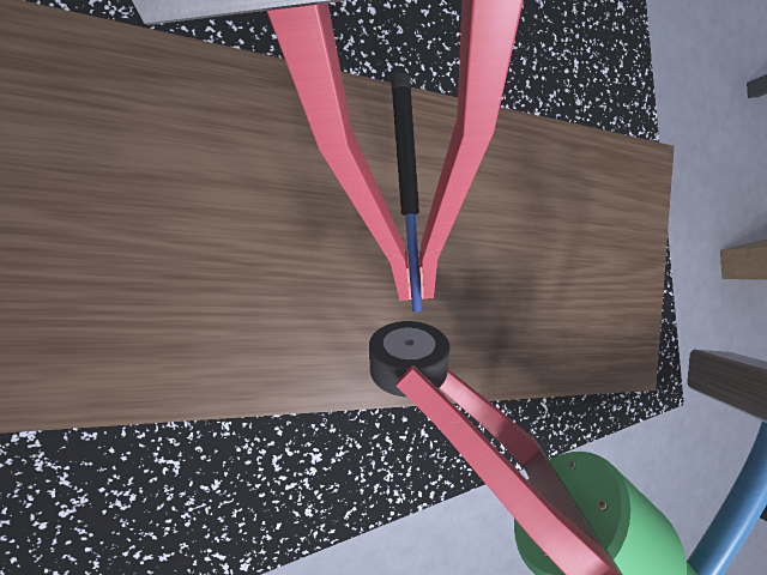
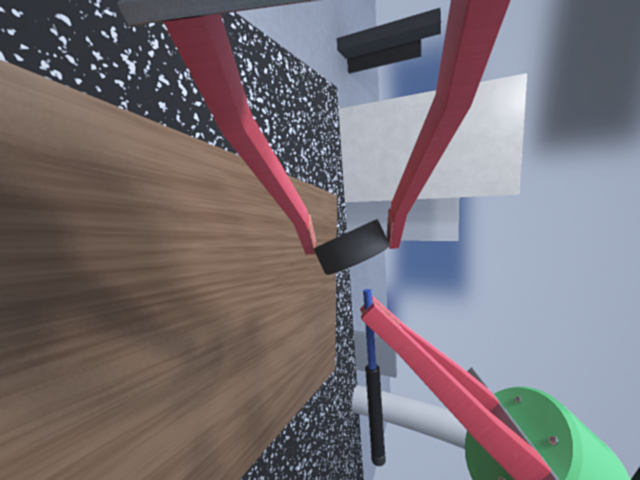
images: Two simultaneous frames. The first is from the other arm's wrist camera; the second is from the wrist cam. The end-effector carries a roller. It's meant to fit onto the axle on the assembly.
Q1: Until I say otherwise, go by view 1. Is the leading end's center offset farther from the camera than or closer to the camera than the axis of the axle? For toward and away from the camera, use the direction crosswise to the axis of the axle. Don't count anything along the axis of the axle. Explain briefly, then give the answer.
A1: View 1: leading end at (409, 342), axle at (417, 310)
View 2: leading end at (357, 260), axle at (367, 290)
Let g be the gap along the axis, d the offset away from view 1's camera, and s the offset to the right in view 1
s ≈ -5.8 mm
In view 1 it looks 17.6 mm out along the axis: 0.98 g - 0.18 d = 17.6
In view 2 it looks -4.9 mm across the axis (right is positive): -1.0 d + 0.03 s = -4.9
Solving: g = 18.8 mm, d = 4.7 mm
=> Farther
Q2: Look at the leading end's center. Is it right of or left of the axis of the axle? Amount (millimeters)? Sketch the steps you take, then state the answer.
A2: Leading end at (409, 342), axle at (417, 310)
Gap along the axis ≈ 18.8 mm
Pushed straight on, it lands at (406, 310)
Its miss has a component of 10.4 px left
Scale that way ≈ 1.79 px/mm
Offset = 10.4 / 1.79 = 5.8 mm
=> Left, 5.8 mm
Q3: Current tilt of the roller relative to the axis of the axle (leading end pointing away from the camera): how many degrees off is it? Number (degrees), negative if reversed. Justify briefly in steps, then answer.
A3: Leading end at (409, 342)
10 mm back along its center line: (408, 356)
If it were straight, that would be at (410, 359)
The difference has a component of 2.0 px farther from the camera
At about 0.56 px/mm, that's 2.0 / 0.56 = 3.6 mm
Its rear end leans asin(3.6 / 10) = 21° that way, so its leading end points closer to the camera
=> -21
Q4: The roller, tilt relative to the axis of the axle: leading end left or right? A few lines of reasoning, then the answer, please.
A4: Leading end at (409, 342)
10 mm back along its center line: (408, 356)
If it were straight, that would be at (410, 359)
The difference has a component of 1.6 px left
At about 1.72 px/mm, that's 1.6 / 1.72 = 0.9 mm
Its rear end leans asin(0.9 / 10) = 5° that way, so its leading end points right
=> Right
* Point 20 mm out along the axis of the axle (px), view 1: (419, 346)
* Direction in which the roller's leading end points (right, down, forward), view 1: [0.01, -0.89, -0.46]
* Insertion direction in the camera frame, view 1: [-0.08, -0.99, -0.11]
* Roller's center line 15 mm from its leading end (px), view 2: (347, 239)
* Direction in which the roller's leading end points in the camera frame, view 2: [0.42, 0.91, -0.01]
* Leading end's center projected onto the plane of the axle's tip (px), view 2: (359, 287)
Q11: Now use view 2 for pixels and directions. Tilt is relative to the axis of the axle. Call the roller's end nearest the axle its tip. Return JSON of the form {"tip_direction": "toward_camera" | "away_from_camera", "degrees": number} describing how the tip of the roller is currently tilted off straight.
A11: {"tip_direction": "toward_camera", "degrees": 5}
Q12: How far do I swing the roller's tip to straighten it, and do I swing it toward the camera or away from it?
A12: 5°, away from the camera
